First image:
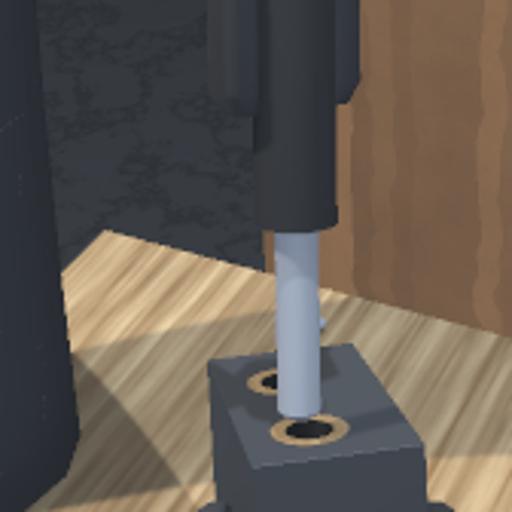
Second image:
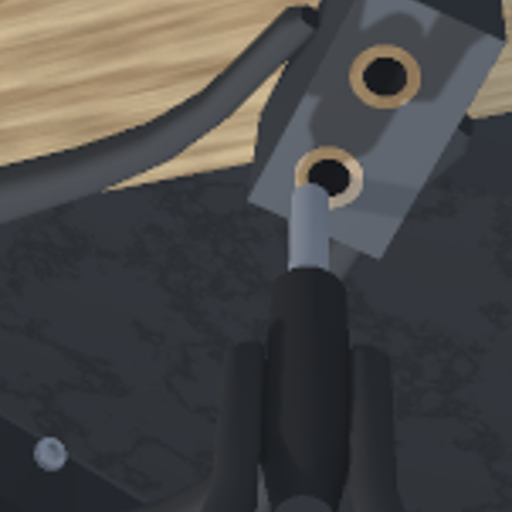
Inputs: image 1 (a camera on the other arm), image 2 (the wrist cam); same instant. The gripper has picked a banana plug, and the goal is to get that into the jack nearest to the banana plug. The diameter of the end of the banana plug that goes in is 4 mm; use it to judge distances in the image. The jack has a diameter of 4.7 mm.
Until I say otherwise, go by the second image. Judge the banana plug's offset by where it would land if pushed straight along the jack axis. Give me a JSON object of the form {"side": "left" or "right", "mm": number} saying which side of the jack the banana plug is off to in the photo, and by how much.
{"side": "left", "mm": 2}

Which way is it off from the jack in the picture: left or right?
Left

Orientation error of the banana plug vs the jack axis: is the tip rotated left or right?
left

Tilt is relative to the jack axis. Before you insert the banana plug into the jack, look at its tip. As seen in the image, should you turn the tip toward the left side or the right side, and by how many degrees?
The right side, 2 degrees

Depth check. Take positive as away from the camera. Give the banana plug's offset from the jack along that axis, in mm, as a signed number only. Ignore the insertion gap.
+1
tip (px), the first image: (299, 415)
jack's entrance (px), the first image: (309, 429)
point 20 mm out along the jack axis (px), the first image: (299, 220)
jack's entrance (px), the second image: (328, 177)
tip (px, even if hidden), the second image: (310, 196)
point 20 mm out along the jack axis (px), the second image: (320, 288)
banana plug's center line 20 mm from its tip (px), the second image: (308, 312)
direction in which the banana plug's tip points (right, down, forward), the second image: [0.03, -0.33, 0.94]
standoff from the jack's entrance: 2 mm
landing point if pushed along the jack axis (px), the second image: (311, 185)
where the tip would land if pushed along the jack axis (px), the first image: (300, 438)
